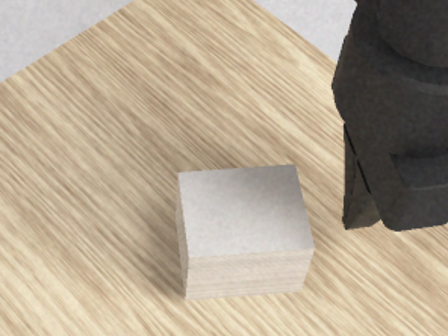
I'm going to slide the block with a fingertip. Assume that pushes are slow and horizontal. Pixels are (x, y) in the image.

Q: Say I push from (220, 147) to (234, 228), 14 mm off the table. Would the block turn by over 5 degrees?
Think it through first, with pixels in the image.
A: In the image, it goes mostly down.
The center of mass is at (239, 232). Projected to the push's height, it's at (237, 244).
The push's line passes through the center of mass.
Pushing down, through the center of mass, slides it with almost no turn.
Answer: No
